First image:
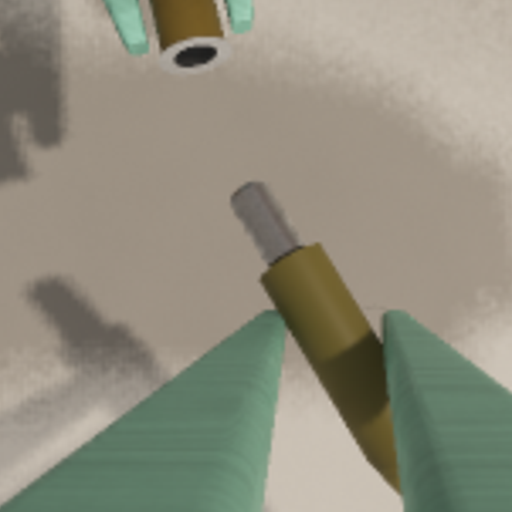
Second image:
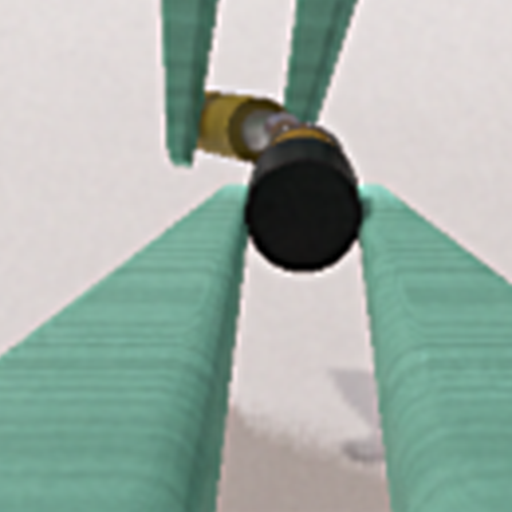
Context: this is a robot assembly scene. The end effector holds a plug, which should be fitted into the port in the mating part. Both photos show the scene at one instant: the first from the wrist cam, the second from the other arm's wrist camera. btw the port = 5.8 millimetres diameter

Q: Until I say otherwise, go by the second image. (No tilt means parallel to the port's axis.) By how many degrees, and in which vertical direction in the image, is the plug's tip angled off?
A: 7° up

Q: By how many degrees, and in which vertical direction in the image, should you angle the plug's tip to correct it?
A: 7° down

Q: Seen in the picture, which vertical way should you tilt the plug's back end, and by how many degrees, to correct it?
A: Up, 7°

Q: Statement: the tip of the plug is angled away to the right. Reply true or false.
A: true

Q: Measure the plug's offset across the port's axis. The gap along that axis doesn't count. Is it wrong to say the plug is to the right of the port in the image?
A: Yes
